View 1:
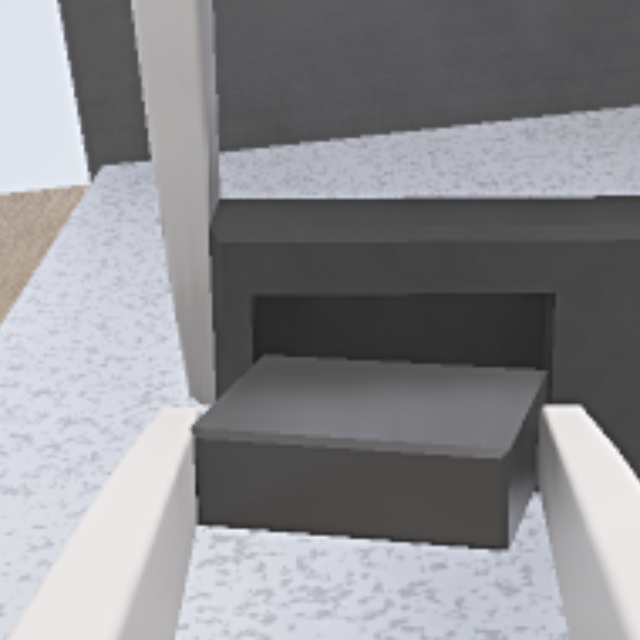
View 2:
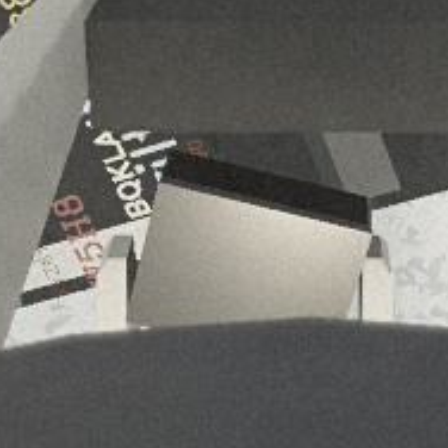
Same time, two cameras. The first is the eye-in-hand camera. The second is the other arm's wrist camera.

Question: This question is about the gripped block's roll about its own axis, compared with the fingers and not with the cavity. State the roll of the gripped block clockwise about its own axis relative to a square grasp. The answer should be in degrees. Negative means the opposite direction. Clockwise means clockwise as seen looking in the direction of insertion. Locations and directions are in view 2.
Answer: -1
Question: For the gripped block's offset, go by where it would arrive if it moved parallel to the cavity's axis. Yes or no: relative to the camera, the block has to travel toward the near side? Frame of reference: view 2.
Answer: Yes
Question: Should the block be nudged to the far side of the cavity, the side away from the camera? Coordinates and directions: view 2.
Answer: No
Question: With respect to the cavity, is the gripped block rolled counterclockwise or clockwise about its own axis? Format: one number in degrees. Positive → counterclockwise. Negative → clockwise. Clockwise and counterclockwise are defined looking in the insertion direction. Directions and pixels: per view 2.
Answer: 1
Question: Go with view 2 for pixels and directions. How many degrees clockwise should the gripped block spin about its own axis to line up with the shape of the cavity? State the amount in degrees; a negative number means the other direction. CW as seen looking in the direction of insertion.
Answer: 1
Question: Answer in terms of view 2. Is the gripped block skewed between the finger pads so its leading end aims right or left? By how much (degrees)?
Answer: 14° right
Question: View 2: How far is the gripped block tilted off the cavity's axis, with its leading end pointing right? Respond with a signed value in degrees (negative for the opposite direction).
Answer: 14
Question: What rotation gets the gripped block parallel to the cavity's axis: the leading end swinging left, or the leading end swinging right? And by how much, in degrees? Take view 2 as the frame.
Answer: 14° left
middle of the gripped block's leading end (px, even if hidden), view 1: (404, 405)
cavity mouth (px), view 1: (402, 352)
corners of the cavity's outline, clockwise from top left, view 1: (250, 295), (555, 292), (550, 409), (254, 410)
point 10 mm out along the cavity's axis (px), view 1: (404, 380)
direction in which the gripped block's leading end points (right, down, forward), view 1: [0.27, -0.37, 0.89]
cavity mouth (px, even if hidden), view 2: (268, 92)
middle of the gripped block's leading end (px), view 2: (269, 186)
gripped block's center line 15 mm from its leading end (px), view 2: (246, 271)
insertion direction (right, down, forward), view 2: [0.00, -0.95, -0.30]
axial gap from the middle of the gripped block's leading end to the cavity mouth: 15.8 mm
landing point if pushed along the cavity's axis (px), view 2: (268, 89)
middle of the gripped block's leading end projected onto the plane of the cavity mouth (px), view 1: (401, 360)
